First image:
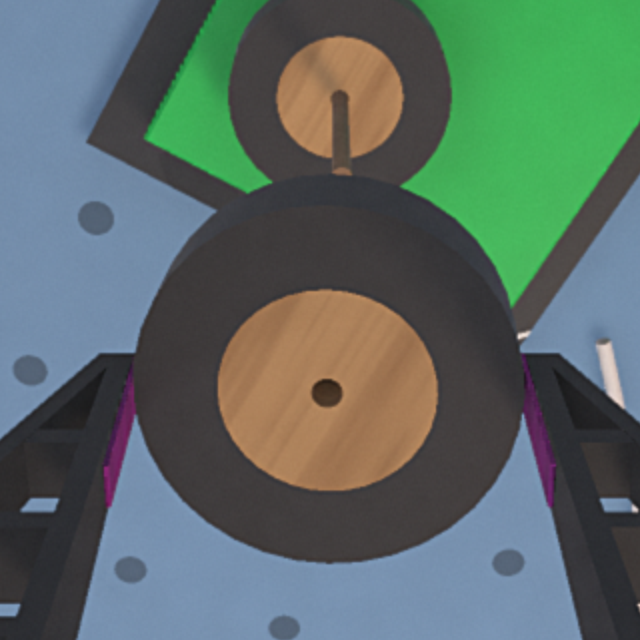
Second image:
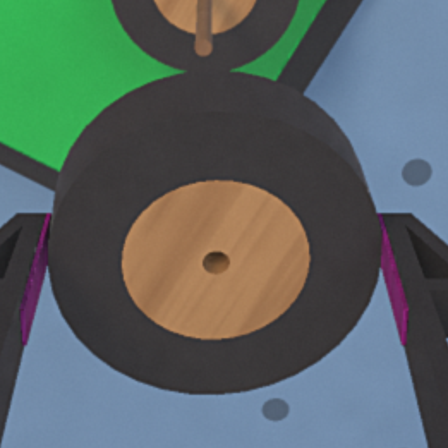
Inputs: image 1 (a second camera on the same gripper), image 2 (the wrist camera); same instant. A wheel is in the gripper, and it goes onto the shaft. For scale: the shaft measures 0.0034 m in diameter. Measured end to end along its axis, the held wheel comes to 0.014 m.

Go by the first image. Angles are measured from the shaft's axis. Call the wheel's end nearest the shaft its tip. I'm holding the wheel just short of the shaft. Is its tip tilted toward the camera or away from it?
Away from the camera.
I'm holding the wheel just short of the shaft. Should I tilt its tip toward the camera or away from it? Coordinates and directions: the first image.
Toward the camera.
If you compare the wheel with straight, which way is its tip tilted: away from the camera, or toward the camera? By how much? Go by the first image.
Away from the camera, 4 degrees
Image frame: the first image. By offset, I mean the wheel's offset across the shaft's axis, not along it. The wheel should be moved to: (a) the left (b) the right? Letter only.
b
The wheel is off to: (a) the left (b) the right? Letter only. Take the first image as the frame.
a
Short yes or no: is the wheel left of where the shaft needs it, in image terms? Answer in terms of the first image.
Yes
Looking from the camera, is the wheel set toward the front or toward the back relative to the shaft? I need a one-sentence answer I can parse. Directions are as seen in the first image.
It is set toward the front.
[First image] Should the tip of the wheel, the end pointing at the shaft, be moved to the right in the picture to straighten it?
No
